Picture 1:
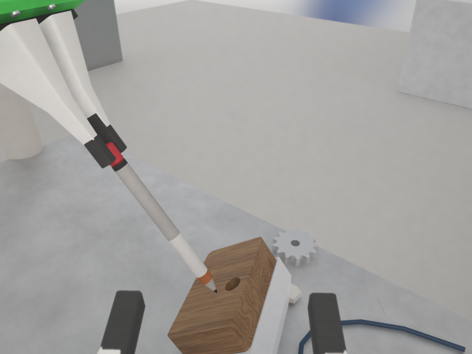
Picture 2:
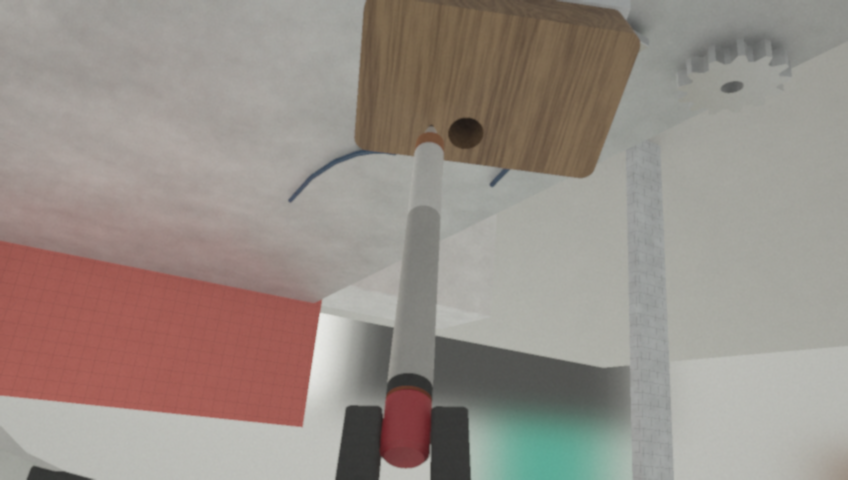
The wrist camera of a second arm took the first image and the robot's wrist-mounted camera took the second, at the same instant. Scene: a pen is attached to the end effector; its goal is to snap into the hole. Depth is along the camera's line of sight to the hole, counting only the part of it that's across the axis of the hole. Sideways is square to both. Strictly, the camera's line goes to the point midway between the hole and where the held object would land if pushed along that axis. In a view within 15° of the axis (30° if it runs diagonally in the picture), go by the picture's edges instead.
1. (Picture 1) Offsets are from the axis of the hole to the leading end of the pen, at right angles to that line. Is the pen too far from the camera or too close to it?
Too close to the camera, by 7.0 mm.

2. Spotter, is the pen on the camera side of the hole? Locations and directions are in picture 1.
Yes

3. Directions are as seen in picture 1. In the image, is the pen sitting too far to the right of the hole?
No

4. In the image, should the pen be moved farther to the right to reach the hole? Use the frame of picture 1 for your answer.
Yes

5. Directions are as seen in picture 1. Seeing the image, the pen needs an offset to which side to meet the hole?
The right

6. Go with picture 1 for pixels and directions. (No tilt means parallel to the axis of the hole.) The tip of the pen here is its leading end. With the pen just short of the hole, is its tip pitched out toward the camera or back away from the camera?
Back away from the camera

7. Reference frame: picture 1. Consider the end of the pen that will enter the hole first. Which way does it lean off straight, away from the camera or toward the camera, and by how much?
Away from the camera, 2°
